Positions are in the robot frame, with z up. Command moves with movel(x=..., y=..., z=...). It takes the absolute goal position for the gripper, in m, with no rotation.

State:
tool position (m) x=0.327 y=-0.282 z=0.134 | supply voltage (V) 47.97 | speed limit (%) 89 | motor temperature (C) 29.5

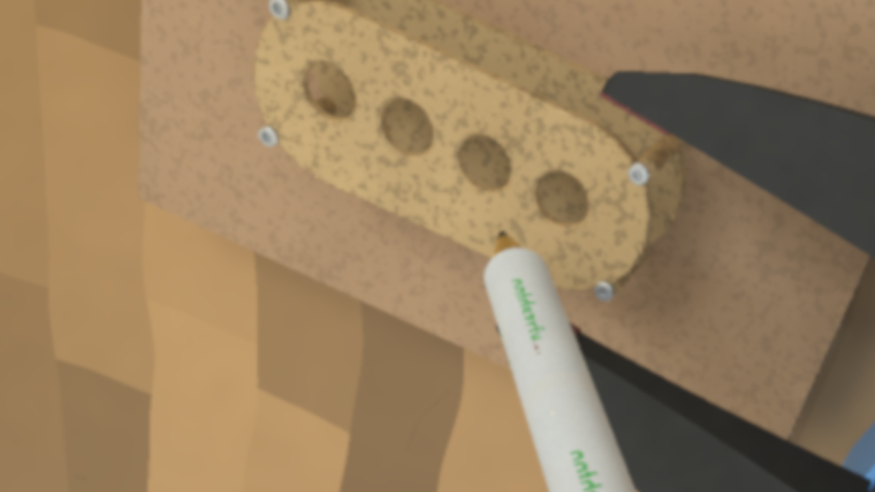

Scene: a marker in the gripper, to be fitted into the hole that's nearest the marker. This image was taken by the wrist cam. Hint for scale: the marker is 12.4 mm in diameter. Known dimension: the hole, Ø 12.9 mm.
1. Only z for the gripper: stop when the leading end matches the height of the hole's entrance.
movel(x=0.327, y=-0.282, z=0.109)

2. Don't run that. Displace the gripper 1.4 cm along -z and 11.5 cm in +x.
movel(x=0.442, y=-0.282, z=0.120)
